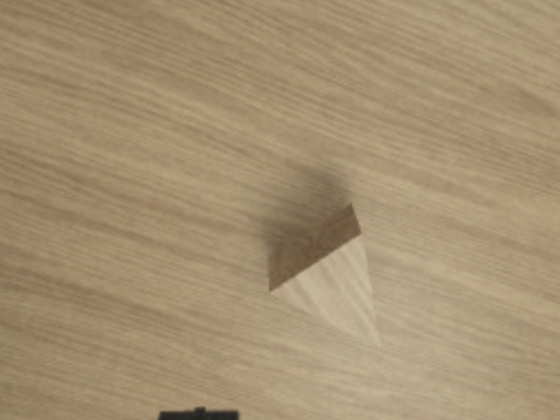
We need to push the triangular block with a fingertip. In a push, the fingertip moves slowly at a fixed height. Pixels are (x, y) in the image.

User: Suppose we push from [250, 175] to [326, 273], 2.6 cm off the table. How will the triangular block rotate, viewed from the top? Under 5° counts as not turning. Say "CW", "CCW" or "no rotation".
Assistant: no rotation
